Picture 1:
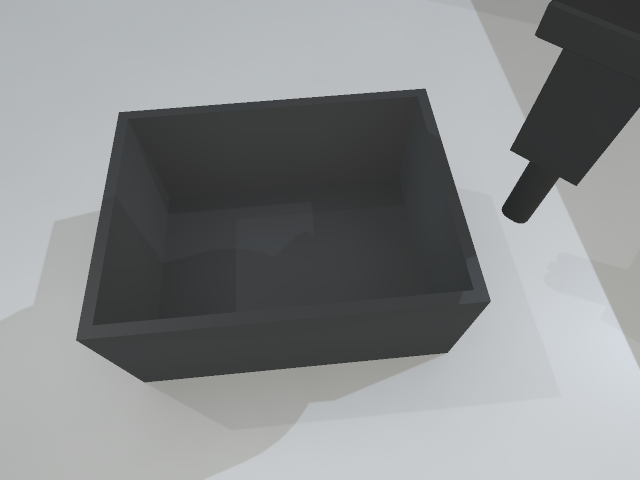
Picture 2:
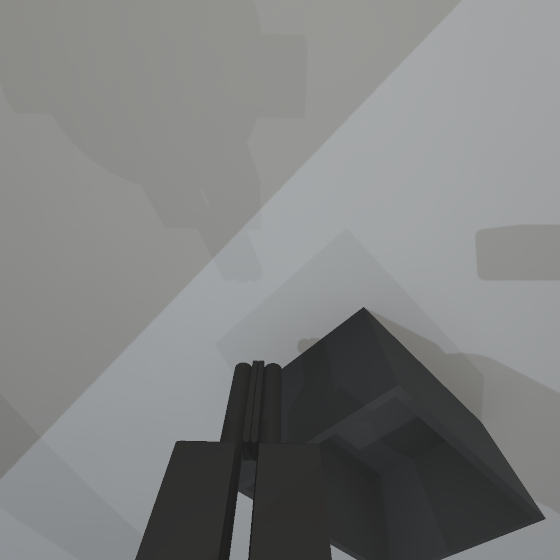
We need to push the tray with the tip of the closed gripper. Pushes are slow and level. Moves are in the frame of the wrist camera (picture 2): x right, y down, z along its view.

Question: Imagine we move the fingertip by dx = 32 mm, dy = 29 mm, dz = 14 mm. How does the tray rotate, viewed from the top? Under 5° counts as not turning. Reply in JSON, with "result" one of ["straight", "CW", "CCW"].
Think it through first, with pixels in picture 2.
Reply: The push goes from [258, 369] to [329, 422].
In picture 2, it goes mostly right.
The center of mass is at [374, 439]. Projected to the push's height, it's at [382, 466].
The push's line passes through the center of mass.
Pushing right, through the center of mass, slides it with almost no turn.
Answer: {"result": "straight"}
